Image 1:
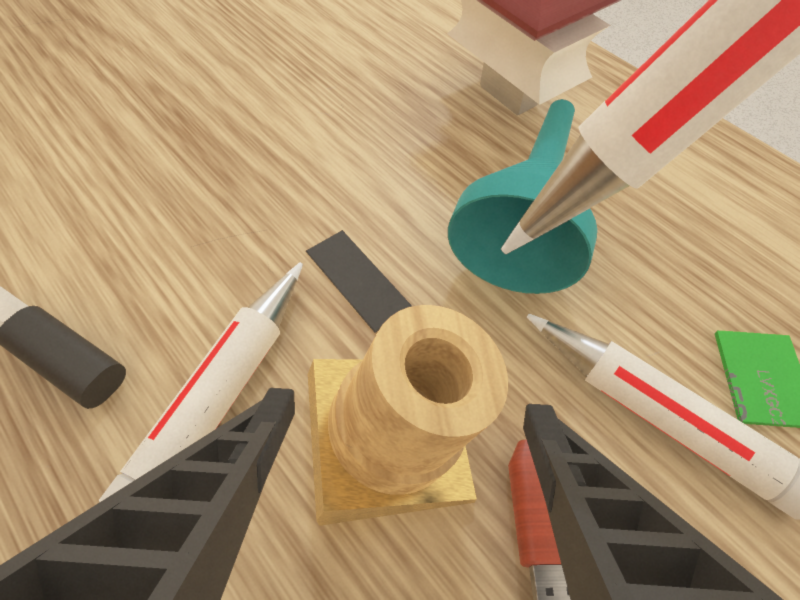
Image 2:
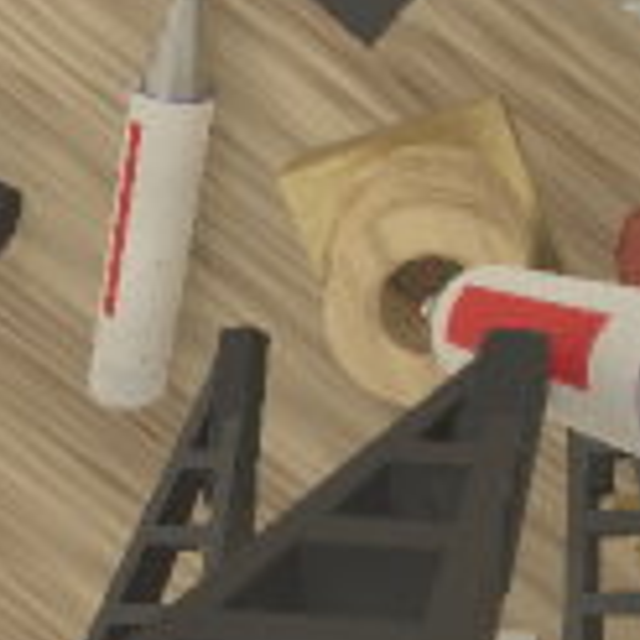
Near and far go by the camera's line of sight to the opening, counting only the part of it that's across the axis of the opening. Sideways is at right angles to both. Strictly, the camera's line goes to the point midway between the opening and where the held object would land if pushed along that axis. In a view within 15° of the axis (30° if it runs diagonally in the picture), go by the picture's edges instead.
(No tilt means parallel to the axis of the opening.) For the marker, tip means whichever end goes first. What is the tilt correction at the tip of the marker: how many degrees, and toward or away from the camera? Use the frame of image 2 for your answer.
14° toward the camera
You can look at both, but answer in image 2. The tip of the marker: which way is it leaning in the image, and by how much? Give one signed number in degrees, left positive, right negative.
17°
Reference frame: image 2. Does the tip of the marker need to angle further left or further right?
Further right
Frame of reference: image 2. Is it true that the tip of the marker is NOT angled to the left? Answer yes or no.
no
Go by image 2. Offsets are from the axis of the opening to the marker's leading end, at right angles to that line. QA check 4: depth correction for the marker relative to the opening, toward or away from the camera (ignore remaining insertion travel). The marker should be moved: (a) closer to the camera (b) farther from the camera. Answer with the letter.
b
